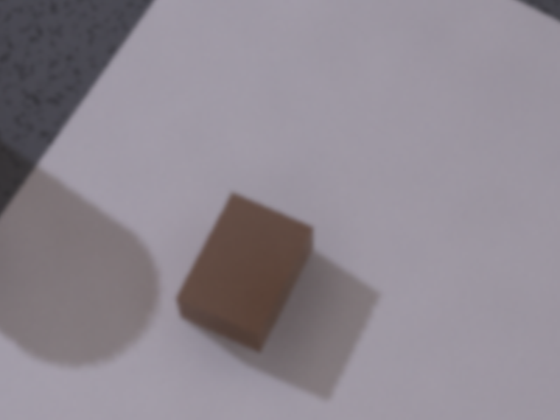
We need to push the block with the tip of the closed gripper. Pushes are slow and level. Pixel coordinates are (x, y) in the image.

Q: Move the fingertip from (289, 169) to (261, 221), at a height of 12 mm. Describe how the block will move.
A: It slides along with almost no turn.
